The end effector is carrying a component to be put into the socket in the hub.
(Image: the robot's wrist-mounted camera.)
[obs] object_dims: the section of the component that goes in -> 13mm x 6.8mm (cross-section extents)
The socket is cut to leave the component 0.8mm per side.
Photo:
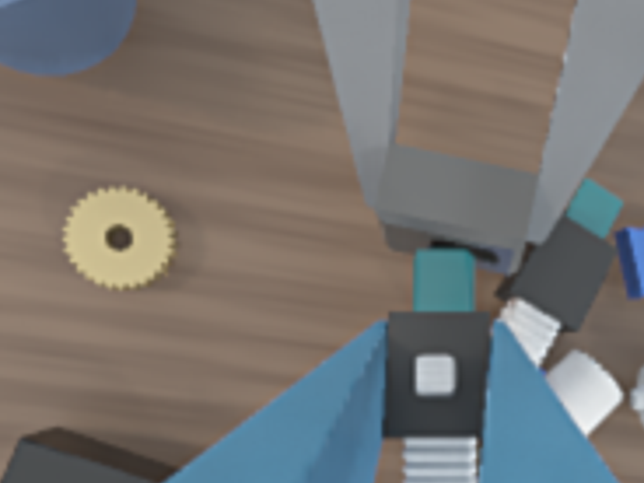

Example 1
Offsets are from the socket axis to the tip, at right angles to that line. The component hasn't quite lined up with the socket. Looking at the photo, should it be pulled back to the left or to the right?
It should be pulled back to the right.
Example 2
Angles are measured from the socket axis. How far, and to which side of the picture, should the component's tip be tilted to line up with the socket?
11° to the right
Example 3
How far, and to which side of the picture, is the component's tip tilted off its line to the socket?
11° to the left
